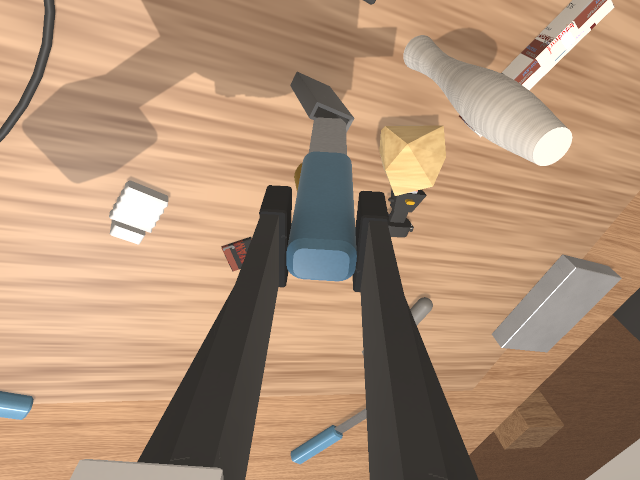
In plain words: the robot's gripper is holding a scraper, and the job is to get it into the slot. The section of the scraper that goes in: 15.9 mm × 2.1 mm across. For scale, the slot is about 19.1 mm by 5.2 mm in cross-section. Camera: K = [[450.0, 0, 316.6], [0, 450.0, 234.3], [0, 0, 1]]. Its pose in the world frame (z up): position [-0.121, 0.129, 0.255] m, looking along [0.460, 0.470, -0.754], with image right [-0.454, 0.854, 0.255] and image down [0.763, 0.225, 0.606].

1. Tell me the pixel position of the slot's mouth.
(332, 118)

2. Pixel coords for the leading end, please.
(329, 119)

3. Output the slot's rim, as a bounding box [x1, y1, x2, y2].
[313, 106, 349, 128]

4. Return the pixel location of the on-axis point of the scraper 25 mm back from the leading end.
(328, 136)

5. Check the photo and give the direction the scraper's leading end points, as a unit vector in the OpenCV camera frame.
[0.04, -0.53, 0.85]

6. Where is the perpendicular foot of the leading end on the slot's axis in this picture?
(333, 120)

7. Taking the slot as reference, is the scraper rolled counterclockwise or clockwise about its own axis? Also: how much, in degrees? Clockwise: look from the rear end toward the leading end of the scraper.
24.7 deg counterclockwise

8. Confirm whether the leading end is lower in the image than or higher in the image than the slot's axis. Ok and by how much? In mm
1.0 mm higher

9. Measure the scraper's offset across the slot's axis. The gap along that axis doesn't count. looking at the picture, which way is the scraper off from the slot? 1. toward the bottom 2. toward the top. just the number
2

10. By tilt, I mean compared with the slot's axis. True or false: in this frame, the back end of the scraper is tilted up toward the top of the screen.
True

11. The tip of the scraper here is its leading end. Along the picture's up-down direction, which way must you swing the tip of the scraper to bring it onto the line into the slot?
Upward

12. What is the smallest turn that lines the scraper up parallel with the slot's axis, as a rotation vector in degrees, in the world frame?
[-18, -2, 0]

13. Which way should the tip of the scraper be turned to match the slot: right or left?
Left

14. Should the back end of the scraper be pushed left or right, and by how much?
Right, 17.1°

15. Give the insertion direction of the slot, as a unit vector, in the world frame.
[0.00, 0.00, -1.00]

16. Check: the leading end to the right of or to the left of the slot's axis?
left

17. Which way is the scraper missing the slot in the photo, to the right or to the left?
It's missing it to the left.
